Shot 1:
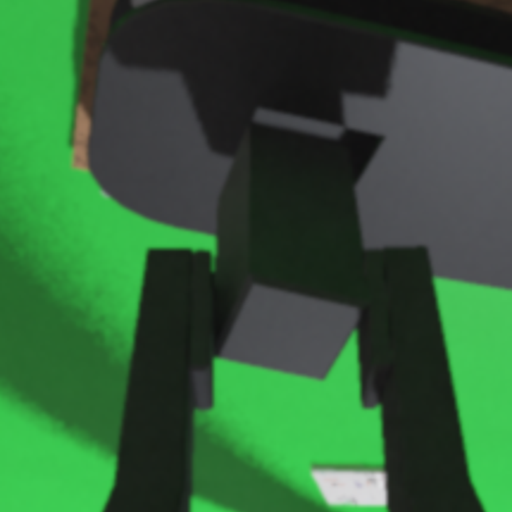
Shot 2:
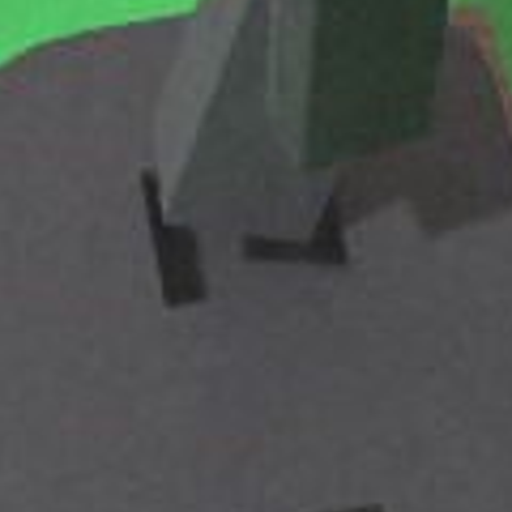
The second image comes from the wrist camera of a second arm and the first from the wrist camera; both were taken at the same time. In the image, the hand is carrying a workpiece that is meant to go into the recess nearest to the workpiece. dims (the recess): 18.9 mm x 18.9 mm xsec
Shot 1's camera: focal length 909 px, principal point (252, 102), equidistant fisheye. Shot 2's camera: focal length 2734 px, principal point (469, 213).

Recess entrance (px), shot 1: (305, 157)
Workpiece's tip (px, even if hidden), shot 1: (281, 171)
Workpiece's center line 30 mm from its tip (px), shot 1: (288, 318)
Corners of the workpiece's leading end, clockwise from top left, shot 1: (253, 123), (341, 147), (308, 216), (224, 194)
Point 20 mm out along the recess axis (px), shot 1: (294, 278)
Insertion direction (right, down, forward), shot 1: [0.10, -0.79, 0.61]
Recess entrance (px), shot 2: (244, 222)
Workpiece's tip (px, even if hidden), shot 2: (228, 184)
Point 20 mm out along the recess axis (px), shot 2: (227, 83)
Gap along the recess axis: 2.7 mm
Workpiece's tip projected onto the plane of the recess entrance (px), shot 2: (230, 201)
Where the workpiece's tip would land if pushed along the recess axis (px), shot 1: (283, 156)
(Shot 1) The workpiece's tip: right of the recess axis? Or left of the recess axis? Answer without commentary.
Left
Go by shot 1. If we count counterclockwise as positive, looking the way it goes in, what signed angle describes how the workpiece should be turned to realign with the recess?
5°
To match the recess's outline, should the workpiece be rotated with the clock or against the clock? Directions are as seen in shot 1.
against
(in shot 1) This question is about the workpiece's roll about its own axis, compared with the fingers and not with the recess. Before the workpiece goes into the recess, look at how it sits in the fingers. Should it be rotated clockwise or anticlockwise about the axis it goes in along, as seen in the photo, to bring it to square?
It should be rotated anticlockwise.
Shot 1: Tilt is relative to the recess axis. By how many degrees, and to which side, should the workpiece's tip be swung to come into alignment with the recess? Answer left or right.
5 degrees, right
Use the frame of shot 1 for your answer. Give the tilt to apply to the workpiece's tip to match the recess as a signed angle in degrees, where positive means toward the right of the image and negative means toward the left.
+5°
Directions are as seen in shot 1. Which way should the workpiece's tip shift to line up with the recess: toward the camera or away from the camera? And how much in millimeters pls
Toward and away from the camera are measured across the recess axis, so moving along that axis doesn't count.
Toward, 0.3 mm
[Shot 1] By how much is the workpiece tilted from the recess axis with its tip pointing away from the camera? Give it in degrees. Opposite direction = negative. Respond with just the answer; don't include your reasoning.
20
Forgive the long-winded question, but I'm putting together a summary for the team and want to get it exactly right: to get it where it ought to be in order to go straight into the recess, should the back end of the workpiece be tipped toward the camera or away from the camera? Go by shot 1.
Away
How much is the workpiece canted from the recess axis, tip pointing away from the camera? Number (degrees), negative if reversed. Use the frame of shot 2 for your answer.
0
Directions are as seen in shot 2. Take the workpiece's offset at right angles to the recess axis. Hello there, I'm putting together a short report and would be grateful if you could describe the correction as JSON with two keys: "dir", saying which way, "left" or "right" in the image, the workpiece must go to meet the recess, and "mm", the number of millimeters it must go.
{"dir": "right", "mm": 1.1}
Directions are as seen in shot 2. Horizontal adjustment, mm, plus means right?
1.1 mm
